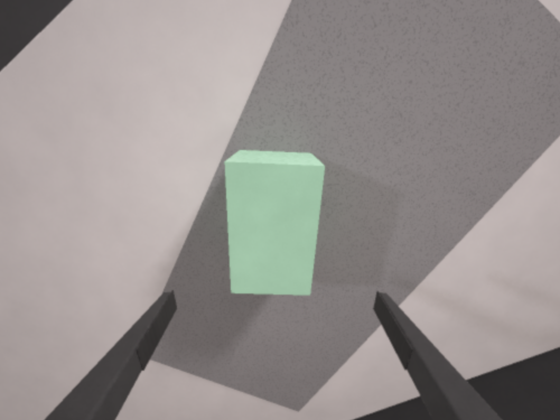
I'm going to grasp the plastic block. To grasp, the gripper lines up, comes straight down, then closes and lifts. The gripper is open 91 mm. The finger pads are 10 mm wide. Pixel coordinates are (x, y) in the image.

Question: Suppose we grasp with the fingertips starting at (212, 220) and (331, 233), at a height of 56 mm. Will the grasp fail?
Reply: No
